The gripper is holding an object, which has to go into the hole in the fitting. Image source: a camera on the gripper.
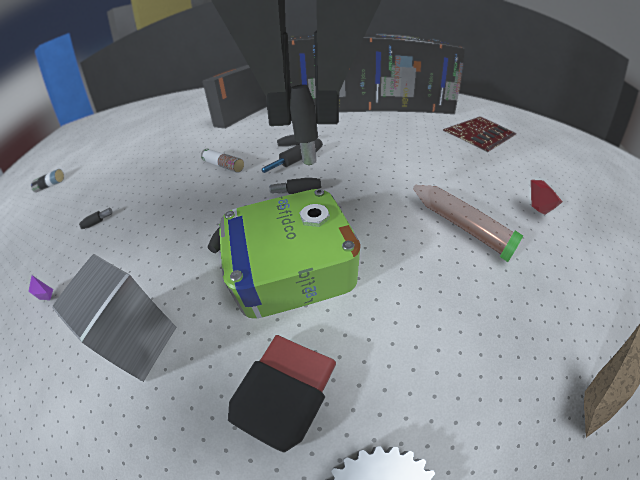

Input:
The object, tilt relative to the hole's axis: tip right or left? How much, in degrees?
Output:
2° right
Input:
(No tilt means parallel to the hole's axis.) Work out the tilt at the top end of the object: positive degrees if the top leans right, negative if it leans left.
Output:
-2°
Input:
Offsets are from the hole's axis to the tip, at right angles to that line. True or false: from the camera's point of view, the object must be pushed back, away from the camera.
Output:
False
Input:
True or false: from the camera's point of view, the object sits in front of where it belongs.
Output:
False
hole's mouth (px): [314, 212]
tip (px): [309, 162]
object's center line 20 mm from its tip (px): [303, 115]
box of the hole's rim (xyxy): [307, 208, 321, 217]
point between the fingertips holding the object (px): [304, 120]
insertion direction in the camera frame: [0.05, 0.69, 0.72]
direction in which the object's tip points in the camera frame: [0.09, 0.69, 0.72]
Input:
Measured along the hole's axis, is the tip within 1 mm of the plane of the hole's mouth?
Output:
no
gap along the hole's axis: 18.9 mm
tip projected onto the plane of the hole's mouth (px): [313, 200]
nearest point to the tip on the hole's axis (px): [311, 173]
